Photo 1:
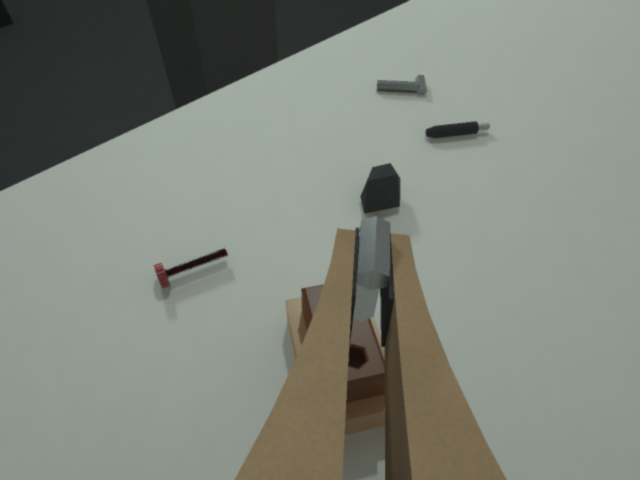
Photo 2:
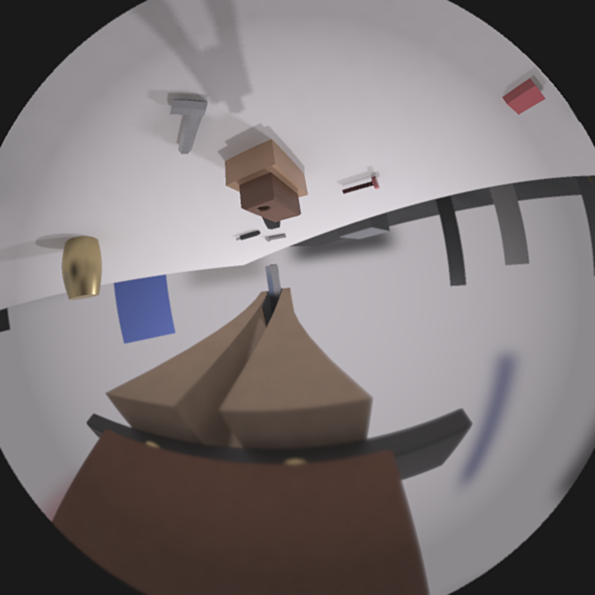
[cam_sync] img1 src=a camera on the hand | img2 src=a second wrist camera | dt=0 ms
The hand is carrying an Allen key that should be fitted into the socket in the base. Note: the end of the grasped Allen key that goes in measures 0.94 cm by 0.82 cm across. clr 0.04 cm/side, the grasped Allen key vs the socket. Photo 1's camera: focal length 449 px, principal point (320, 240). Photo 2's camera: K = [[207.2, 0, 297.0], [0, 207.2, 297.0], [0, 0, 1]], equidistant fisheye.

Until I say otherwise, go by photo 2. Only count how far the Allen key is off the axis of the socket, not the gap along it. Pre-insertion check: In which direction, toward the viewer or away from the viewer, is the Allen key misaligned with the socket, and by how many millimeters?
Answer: Toward the viewer, 2.9 mm
